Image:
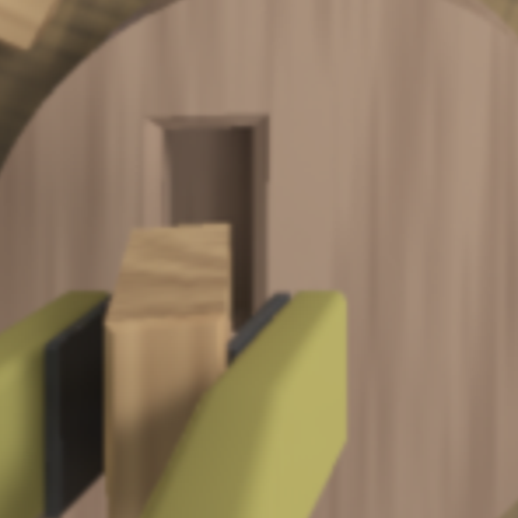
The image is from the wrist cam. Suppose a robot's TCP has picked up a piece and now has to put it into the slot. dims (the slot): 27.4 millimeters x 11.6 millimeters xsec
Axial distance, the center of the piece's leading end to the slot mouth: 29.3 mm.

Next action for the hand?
Tilt the piece's back end 3 deg to the left, pivoting on its leading end. Move the piece 0.48 cm toward the top of the picture. Then slide it straight in.
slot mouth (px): (206, 234)
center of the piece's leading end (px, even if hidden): (181, 340)
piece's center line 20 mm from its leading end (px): (174, 397)
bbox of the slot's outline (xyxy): [159, 128, 253, 341]
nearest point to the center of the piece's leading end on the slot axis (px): (186, 298)
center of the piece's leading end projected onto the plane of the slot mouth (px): (202, 271)
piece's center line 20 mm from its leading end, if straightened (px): (163, 400)
